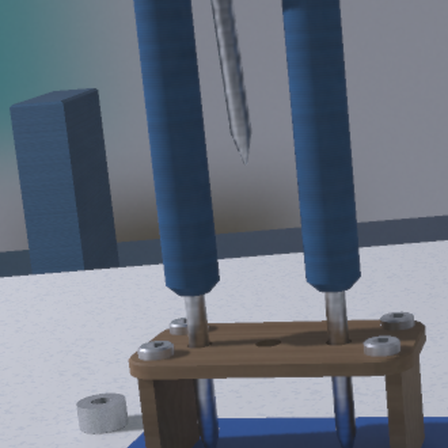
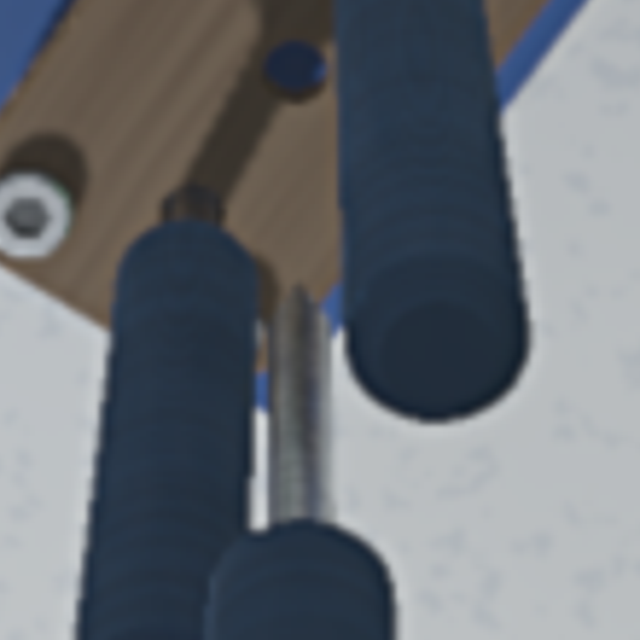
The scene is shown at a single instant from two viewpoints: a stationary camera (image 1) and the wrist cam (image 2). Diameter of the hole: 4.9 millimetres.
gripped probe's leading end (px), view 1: [245, 164]
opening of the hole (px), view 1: [268, 343]
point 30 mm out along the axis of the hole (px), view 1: [253, 185]
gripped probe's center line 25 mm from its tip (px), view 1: [225, 24]
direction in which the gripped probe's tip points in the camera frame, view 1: [0.12, 0.96, 0.24]
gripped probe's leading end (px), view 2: [299, 286]
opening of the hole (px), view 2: [295, 72]
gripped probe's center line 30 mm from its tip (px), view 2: [302, 542]
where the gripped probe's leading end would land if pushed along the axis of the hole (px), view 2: [299, 86]
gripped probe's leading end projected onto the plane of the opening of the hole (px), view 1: [263, 344]
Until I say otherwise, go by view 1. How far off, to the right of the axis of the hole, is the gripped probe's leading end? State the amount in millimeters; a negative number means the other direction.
-1.0
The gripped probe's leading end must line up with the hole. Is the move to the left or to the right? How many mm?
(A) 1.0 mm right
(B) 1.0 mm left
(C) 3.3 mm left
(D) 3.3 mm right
A
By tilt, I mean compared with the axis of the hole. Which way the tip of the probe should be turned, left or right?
It should be turned to the left.
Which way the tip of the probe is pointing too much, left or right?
It points too much to the right.
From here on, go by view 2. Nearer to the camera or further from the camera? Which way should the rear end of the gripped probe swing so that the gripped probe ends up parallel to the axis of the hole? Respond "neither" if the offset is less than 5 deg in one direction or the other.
neither
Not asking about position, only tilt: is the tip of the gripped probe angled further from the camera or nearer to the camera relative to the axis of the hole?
nearer
